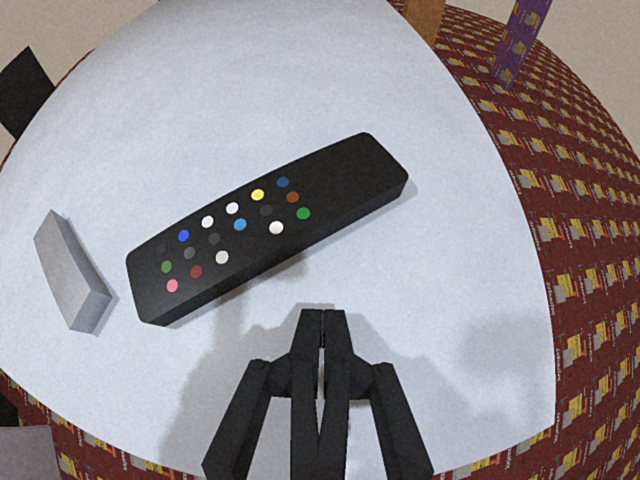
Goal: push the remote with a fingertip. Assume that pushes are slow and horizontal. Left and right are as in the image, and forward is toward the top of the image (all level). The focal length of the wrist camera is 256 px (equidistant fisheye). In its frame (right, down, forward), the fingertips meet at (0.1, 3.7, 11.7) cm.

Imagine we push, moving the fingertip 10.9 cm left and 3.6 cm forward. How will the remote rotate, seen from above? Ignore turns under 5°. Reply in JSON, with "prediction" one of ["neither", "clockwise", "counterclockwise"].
{"prediction": "clockwise"}

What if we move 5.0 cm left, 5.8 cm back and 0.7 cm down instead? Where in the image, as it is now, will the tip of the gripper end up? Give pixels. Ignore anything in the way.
(224, 423)
